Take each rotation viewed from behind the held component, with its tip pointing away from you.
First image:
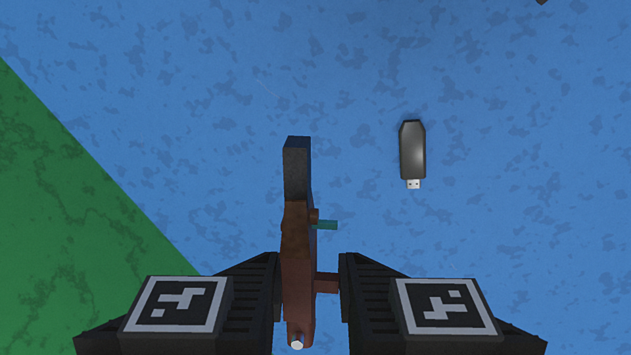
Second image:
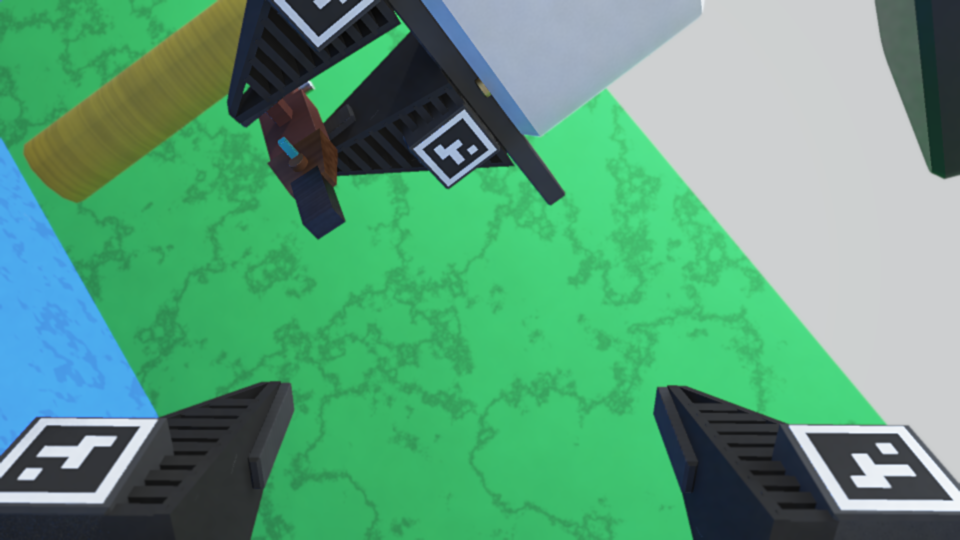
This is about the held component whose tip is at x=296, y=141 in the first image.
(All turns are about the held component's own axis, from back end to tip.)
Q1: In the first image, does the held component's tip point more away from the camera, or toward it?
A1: Toward
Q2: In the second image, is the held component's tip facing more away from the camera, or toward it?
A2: Toward
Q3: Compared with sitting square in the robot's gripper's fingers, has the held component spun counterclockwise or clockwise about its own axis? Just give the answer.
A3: Counterclockwise
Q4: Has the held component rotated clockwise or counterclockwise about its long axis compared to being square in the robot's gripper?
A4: Counterclockwise
